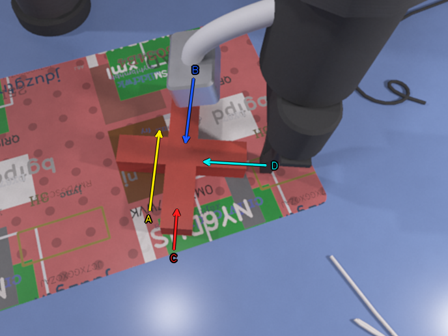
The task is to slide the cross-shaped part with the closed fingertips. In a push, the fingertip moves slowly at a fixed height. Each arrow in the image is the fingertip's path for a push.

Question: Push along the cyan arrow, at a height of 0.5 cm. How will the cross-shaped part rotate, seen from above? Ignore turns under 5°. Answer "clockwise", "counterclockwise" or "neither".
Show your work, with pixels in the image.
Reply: The push goes from [265, 165] to [204, 161].
In the image, it goes mostly left.
The center of mass is at [182, 156].
The push's line passes through the center of mass.
Pushing left, through the center of mass, slides it with almost no turn.
Answer: neither
